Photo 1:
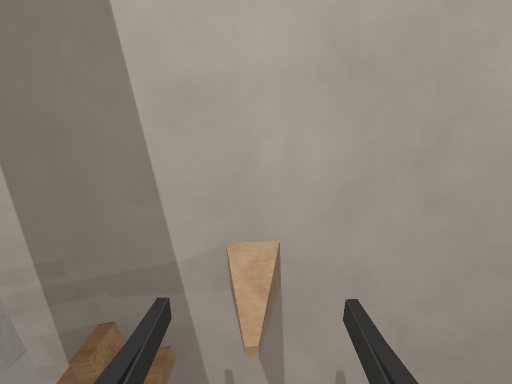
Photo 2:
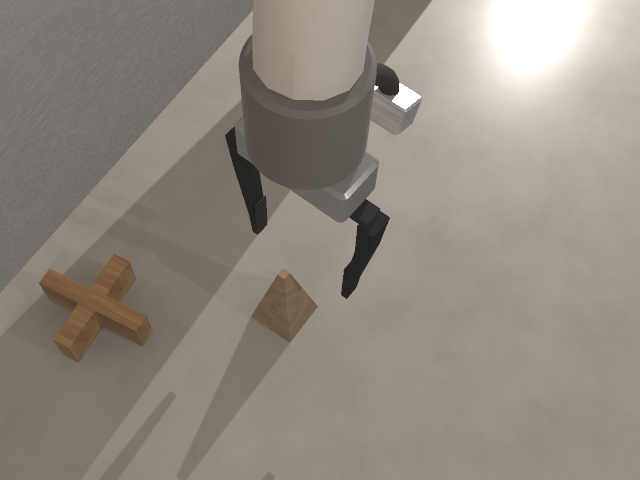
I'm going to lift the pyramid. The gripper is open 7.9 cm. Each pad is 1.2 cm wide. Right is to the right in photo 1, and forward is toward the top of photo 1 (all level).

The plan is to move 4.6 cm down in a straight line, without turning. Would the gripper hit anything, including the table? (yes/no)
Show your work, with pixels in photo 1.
Path of the gripper's tip: [257, 308] to [257, 253]
Height above the table: 6.4 cm to 1.8 cm
Nothing is in the way.
Answer: no
